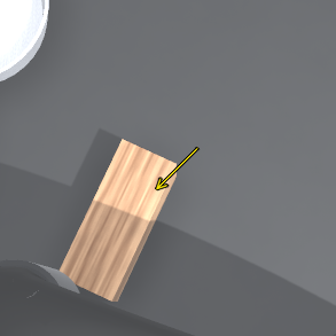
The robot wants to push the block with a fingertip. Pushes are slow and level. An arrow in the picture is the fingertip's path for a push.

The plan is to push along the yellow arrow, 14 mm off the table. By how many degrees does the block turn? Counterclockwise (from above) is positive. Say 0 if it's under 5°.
0
